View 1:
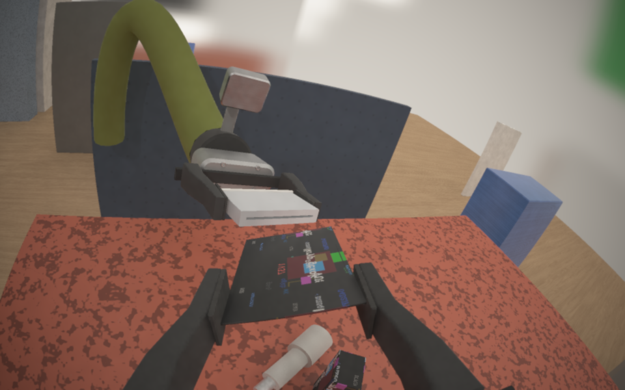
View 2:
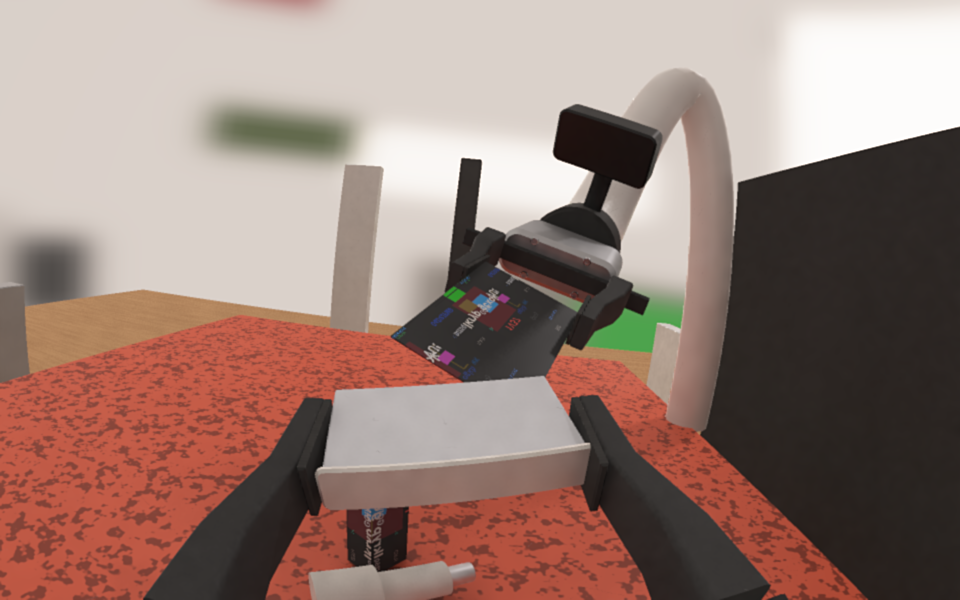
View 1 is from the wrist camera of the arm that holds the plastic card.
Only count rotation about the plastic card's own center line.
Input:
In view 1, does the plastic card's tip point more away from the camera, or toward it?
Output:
Away
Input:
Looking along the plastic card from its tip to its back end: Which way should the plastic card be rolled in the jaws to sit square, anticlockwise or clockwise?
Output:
Anticlockwise
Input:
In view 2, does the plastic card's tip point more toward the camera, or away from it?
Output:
Toward
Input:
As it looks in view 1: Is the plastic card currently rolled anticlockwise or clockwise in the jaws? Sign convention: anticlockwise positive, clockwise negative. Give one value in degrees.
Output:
8
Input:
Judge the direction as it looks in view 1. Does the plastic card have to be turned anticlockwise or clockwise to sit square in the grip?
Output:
Clockwise
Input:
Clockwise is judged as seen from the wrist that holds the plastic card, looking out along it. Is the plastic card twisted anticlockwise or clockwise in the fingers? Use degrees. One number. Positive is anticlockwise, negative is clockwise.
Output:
8
